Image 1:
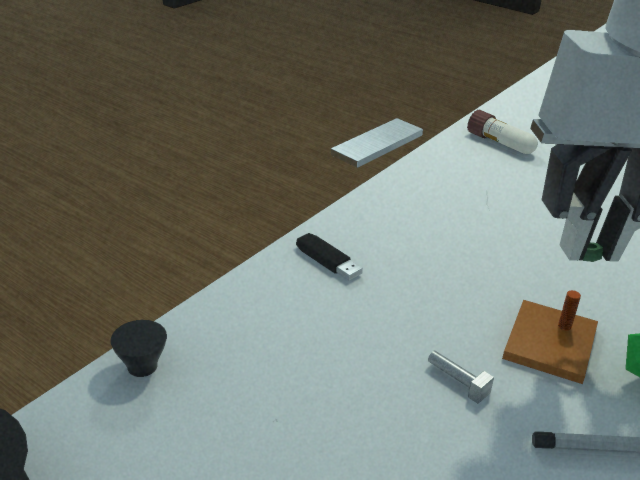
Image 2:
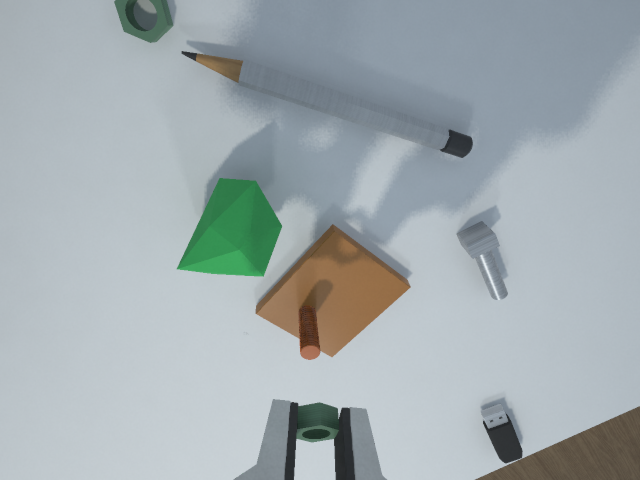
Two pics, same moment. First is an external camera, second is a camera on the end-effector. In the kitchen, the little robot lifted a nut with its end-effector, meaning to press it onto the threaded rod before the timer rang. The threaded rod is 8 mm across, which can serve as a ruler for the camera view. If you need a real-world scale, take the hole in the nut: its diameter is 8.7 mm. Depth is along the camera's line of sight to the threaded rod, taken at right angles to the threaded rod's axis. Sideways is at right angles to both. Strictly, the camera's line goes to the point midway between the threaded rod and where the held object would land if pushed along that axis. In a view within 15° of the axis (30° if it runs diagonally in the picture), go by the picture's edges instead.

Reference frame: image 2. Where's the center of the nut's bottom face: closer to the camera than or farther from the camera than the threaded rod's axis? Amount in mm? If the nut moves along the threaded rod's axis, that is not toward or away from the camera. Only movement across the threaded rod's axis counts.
2.3 mm closer
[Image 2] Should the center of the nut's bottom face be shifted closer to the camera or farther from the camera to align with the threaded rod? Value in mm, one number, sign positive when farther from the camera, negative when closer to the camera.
2.3
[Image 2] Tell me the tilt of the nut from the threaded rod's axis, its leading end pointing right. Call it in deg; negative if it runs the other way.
2
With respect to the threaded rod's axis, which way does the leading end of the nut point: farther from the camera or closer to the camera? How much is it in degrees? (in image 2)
15° closer
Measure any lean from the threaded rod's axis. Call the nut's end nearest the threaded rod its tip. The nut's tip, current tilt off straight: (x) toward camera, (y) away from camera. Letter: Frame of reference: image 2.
x
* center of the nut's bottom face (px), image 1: (587, 257)
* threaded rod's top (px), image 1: (574, 294)
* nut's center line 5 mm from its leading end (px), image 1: (588, 248)
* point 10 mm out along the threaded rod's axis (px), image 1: (578, 280)
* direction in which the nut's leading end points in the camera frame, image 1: [0.01, 0.95, 0.33]
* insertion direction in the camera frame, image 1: [-0.04, 0.82, 0.56]
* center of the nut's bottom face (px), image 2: (315, 411)
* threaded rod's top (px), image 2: (310, 353)
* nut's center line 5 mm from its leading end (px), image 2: (316, 428)
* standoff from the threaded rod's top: 27.2 mm
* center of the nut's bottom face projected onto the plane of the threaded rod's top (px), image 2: (310, 348)
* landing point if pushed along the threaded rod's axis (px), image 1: (576, 296)
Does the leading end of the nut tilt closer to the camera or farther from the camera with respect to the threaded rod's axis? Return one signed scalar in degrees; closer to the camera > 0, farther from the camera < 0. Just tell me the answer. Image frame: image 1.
13
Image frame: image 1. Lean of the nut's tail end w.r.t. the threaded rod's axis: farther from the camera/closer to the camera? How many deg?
13° farther
